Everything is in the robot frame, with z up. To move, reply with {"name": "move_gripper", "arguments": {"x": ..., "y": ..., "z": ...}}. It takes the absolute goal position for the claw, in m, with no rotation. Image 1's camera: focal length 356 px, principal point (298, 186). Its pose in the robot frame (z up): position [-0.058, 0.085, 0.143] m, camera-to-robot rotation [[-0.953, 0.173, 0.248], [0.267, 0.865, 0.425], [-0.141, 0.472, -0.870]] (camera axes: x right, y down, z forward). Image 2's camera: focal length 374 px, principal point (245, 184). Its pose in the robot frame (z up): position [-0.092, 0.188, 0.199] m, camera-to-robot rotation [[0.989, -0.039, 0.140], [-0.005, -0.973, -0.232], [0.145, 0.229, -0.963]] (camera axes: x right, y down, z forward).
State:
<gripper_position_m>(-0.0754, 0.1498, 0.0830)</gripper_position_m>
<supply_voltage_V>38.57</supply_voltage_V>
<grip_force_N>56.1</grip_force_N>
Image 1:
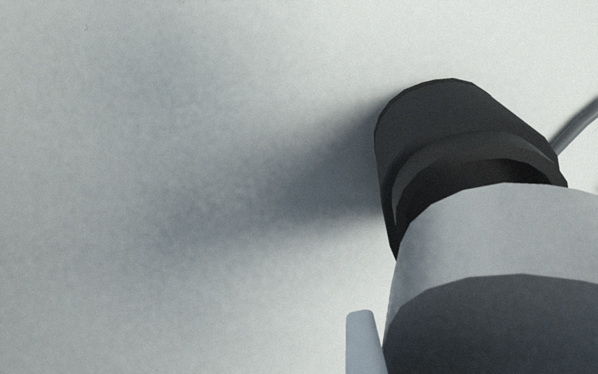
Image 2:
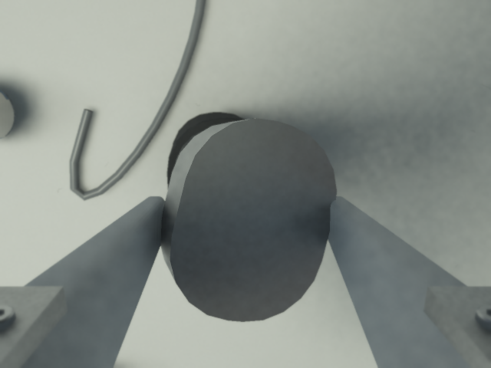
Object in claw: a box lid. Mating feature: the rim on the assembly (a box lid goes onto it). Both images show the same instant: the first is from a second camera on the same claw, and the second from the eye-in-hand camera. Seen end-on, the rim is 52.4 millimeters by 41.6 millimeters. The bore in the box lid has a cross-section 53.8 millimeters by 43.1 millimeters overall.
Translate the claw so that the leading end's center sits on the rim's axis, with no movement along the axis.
{"name": "move_gripper", "arguments": {"x": -0.0755, "y": 0.1494, "z": 0.0830}}
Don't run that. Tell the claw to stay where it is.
{"name": "move_gripper", "arguments": {"x": -0.0754, "y": 0.1498, "z": 0.0830}}
